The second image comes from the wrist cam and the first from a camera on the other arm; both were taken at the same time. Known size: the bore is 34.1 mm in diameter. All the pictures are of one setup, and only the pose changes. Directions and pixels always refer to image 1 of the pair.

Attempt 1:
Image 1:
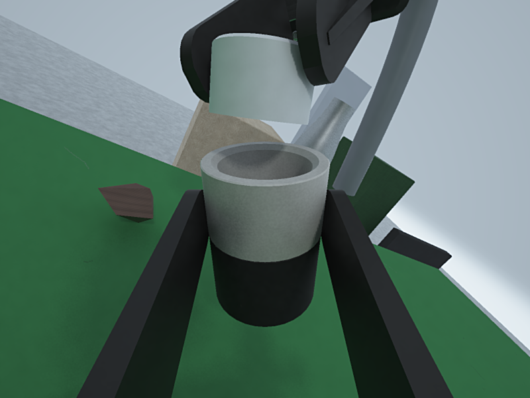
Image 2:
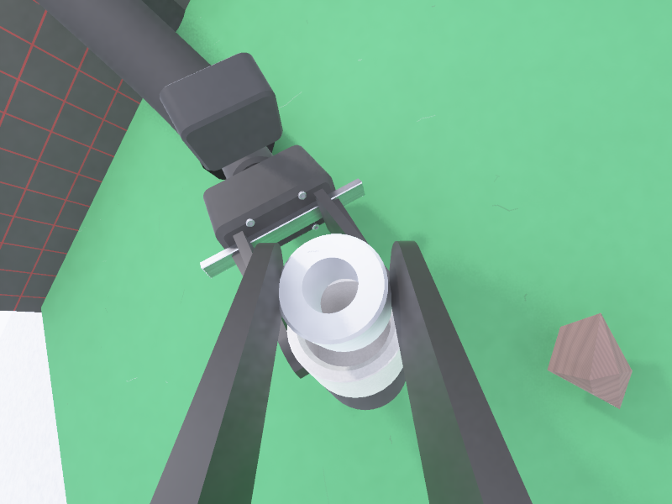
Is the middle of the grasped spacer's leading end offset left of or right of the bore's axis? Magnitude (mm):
2.0 mm left
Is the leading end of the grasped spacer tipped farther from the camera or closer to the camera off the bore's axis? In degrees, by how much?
9 degrees closer
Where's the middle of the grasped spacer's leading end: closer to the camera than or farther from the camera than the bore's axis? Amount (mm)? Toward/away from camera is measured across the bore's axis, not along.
0.8 mm farther
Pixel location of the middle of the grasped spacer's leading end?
(258, 118)
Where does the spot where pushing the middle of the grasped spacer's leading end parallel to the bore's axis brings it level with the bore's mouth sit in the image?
(259, 157)
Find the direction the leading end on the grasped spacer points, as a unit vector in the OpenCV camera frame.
[-0.12, 0.94, 0.32]

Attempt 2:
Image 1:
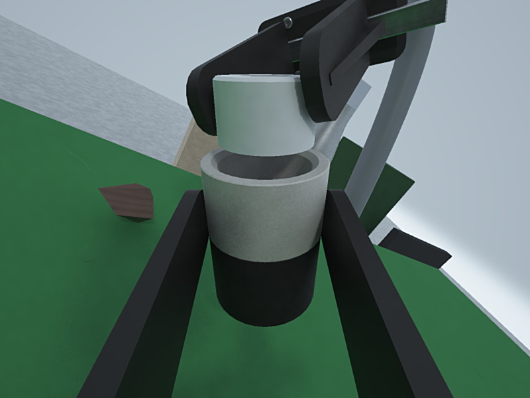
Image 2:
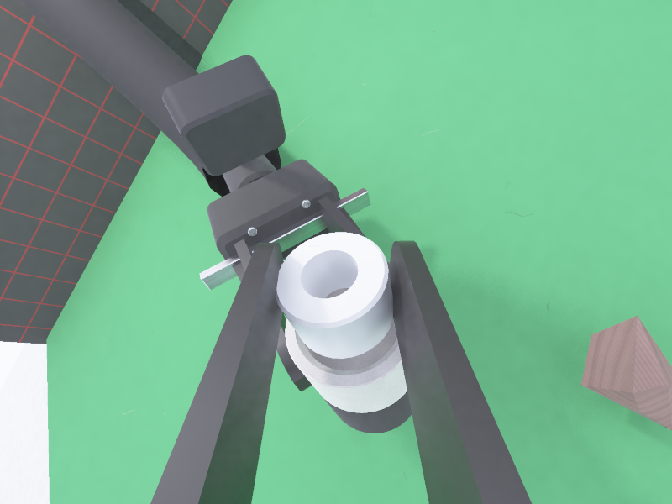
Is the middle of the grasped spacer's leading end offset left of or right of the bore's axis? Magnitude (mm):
0.3 mm right
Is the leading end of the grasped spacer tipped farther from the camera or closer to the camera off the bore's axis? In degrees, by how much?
0 degrees
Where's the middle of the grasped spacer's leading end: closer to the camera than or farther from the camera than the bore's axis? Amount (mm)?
0.2 mm closer
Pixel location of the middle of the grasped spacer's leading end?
(266, 141)
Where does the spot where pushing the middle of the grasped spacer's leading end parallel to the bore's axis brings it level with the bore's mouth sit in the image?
(265, 158)
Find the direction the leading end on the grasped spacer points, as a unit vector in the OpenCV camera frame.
[0.00, 0.89, 0.46]

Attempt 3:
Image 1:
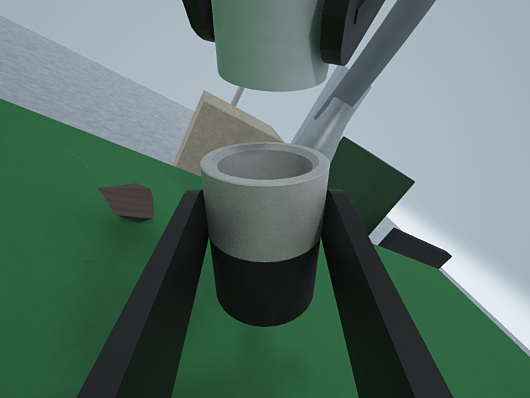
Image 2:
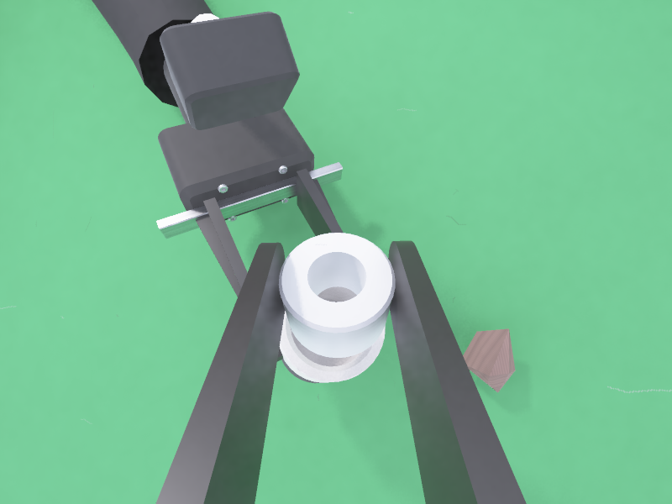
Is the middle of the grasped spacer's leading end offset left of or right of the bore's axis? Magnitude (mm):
2.3 mm right
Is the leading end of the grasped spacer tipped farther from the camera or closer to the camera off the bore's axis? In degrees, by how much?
16 degrees farther
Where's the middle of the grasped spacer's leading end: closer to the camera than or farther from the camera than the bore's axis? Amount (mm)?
0.6 mm closer
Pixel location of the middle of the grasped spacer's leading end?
(272, 70)
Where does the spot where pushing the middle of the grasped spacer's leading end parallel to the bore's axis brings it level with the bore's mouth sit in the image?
(271, 158)
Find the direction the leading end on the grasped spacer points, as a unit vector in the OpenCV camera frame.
[-0.03, 0.72, 0.70]
